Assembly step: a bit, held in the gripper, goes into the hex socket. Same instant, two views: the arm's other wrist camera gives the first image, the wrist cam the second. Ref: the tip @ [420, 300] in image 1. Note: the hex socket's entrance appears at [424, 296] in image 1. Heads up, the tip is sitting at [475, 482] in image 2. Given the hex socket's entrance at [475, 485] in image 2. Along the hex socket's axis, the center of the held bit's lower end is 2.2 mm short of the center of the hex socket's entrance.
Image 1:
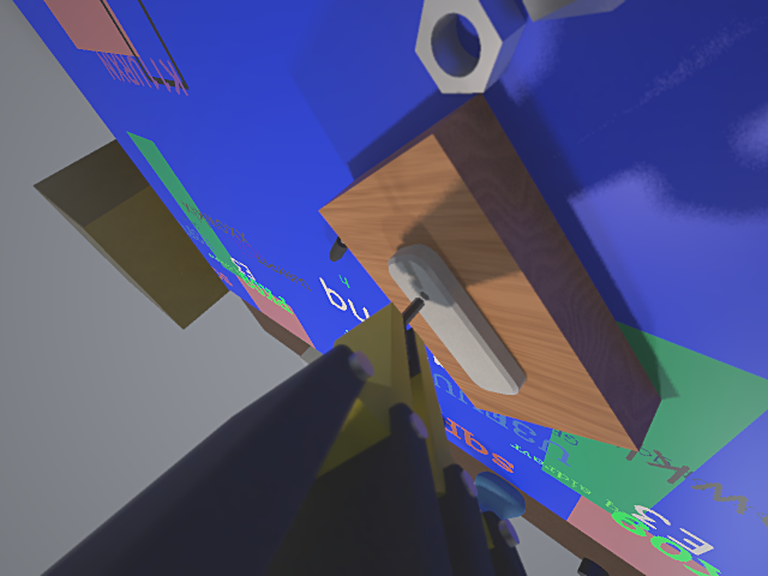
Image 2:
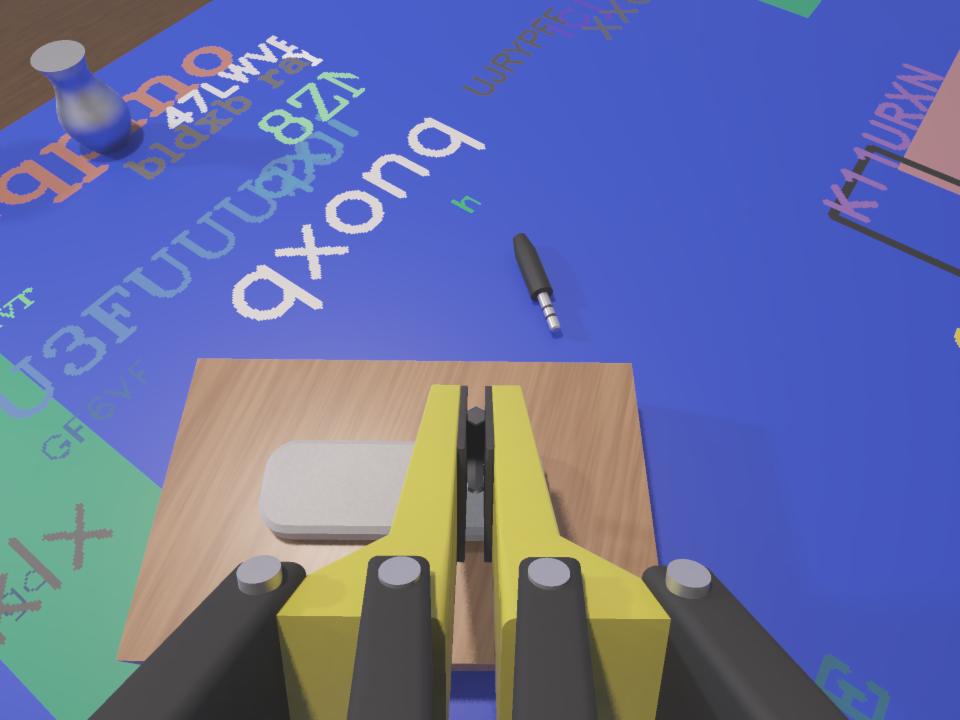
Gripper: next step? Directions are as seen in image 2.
It's lined up and straight, so guide it straight in.
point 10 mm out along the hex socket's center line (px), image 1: [406, 316]
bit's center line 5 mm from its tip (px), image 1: [411, 311]
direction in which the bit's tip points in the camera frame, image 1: [0.63, -0.66, 0.41]
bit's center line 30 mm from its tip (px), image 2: [475, 428]
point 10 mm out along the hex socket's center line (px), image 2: [475, 470]
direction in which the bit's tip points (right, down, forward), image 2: [-0.01, 0.50, 0.87]
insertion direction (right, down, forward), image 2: [-0.01, 0.50, 0.86]
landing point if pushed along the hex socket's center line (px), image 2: [475, 485]
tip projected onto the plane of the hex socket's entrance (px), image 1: [424, 296]
